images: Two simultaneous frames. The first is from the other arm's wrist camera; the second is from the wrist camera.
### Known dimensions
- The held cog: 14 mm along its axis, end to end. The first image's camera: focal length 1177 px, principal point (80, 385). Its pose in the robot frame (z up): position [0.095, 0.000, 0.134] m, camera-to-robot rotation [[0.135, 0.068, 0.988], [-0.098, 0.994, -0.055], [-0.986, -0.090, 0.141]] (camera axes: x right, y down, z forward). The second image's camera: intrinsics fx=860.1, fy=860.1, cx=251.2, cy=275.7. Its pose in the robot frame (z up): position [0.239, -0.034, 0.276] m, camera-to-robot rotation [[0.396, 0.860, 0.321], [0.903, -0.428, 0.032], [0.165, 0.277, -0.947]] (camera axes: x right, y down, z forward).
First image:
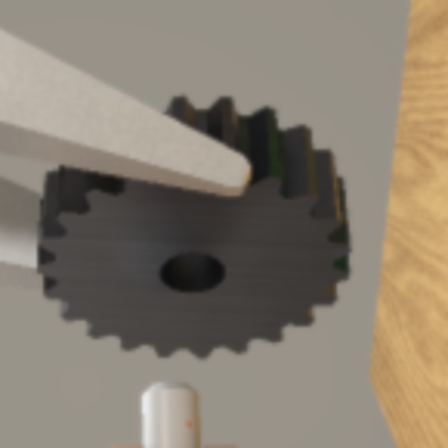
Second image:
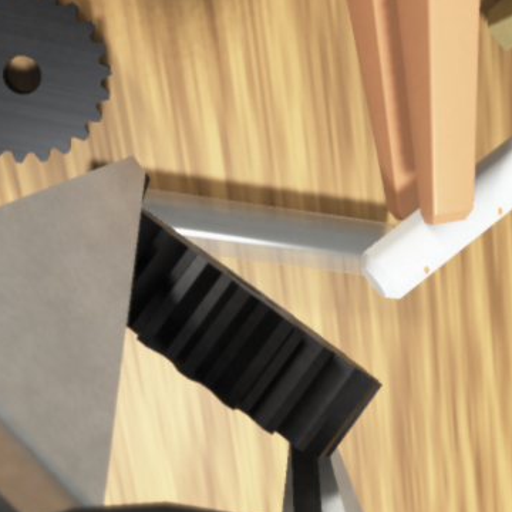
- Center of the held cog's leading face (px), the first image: (192, 273)
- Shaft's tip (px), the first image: (170, 386)
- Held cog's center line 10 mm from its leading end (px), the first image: (191, 225)
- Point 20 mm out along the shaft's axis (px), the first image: (168, 273)
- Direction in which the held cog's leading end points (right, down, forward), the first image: [-0.04, 0.85, -0.53]
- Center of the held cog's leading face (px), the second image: (253, 290)
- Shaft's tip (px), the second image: (373, 281)
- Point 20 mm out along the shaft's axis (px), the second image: (276, 358)
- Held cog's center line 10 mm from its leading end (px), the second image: (217, 339)
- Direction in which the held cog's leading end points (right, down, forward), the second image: [0.59, -0.81, -0.01]
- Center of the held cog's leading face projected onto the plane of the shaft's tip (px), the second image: (330, 229)
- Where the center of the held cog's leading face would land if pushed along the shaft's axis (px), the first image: (194, 369)

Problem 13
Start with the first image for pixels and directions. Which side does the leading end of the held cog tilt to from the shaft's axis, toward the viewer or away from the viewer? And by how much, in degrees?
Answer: Toward, 16.9°

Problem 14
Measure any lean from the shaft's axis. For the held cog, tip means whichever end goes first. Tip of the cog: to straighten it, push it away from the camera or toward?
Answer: Away

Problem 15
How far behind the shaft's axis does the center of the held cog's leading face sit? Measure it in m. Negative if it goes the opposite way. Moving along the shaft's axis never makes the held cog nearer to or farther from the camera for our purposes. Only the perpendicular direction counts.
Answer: -0.0102

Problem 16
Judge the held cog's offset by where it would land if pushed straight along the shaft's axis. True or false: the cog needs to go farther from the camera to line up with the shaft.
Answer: True
